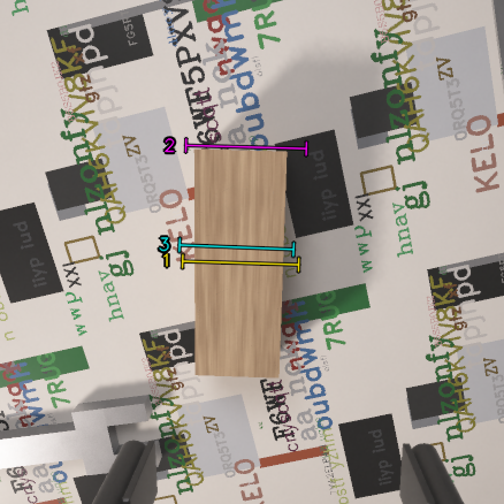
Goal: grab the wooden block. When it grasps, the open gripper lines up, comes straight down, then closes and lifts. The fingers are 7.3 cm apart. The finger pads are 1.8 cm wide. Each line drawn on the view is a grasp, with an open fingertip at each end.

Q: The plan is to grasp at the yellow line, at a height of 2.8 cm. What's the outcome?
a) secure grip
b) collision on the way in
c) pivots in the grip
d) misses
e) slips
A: a
